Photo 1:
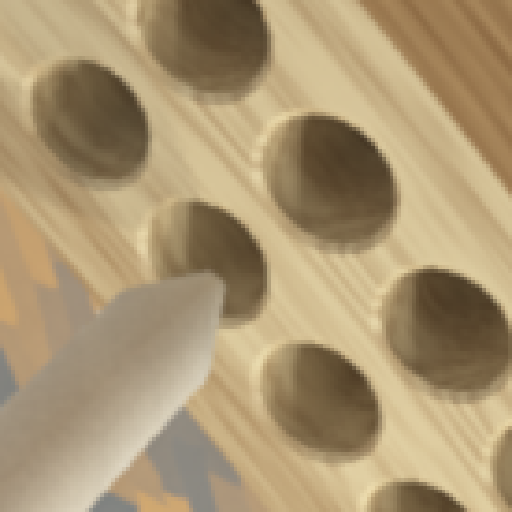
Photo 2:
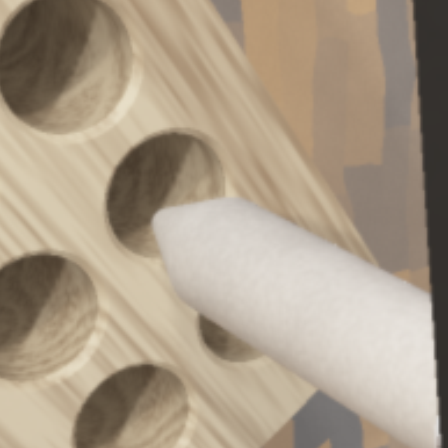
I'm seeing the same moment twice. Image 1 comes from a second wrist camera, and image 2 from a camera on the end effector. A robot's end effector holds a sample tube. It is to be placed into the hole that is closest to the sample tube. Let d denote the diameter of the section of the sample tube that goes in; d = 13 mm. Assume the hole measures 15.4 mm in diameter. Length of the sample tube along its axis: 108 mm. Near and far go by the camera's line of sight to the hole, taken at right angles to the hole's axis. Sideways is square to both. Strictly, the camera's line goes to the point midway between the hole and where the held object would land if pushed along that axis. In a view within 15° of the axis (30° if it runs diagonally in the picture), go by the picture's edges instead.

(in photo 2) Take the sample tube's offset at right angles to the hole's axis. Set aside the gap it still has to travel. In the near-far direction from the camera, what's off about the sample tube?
It's too near the camera.
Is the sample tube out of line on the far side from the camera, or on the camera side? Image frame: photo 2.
On the camera side, 2.5 mm.
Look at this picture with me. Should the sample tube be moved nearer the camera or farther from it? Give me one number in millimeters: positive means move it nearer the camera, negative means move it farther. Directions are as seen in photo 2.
-2.5 mm
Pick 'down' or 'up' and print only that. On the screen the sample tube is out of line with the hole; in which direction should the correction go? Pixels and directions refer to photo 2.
up
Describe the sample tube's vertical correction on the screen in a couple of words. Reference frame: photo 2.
Move it up
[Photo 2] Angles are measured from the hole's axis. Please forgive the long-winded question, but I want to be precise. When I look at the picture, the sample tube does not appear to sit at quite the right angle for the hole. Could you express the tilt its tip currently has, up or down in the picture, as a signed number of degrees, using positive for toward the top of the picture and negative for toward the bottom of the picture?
-1.7°
